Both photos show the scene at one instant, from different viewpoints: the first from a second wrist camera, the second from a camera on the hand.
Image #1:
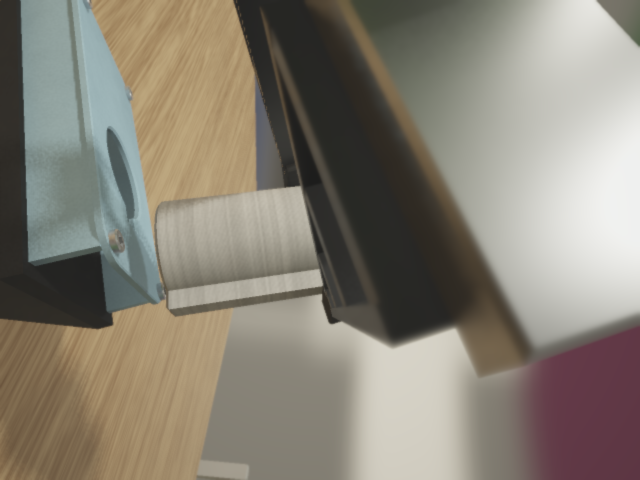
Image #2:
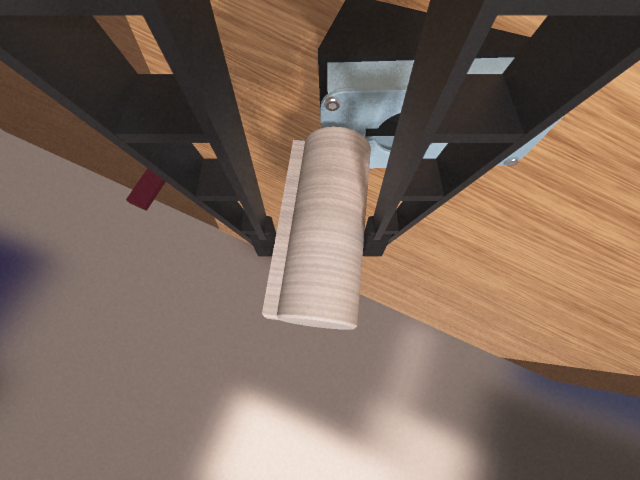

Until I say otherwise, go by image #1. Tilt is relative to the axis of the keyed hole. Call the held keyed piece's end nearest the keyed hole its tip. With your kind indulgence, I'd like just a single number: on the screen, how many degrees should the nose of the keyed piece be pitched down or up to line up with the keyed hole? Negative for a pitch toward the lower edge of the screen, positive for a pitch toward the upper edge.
-6°
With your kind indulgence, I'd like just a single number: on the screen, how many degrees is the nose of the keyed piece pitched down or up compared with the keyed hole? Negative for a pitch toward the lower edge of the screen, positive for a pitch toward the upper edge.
+6°
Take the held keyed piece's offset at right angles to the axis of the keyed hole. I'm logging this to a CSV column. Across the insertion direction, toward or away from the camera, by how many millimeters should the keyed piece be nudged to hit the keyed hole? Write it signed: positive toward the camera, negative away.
-22.9
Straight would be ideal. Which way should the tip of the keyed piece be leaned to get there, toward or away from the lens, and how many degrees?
Toward the lens, 4°
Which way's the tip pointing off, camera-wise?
Away from the camera.
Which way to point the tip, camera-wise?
Toward the camera.
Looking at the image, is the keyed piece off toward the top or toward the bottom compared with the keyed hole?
It's off toward the bottom of the image.
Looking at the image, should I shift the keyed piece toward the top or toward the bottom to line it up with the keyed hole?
Shift it toward the top of the image.
